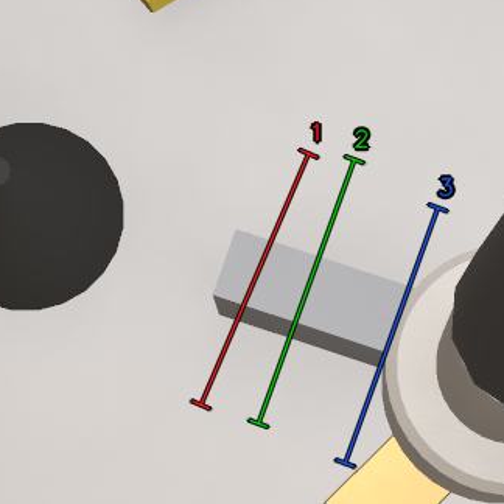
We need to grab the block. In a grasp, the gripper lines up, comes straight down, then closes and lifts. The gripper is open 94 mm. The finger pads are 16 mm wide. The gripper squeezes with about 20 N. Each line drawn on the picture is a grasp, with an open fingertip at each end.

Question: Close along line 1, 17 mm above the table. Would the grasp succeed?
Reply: Yes.
